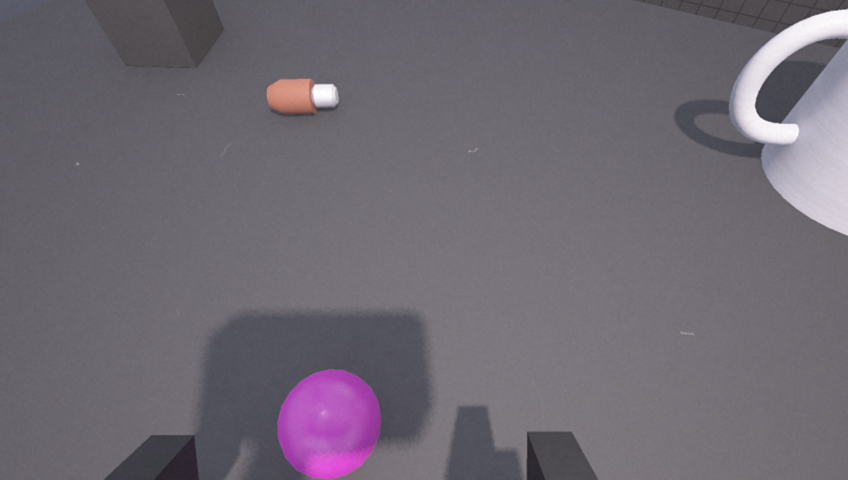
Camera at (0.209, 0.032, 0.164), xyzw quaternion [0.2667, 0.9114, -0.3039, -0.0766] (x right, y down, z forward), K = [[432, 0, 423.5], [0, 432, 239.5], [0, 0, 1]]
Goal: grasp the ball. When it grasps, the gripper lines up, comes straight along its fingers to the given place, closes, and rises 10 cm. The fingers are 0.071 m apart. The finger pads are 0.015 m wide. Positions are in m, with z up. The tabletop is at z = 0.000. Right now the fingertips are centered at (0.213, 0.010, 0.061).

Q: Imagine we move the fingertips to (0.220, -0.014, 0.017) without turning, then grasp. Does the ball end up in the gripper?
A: Yes

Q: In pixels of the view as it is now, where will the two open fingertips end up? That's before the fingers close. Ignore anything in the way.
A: (216, 433) and (437, 431)

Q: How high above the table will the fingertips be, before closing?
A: 0.017 m
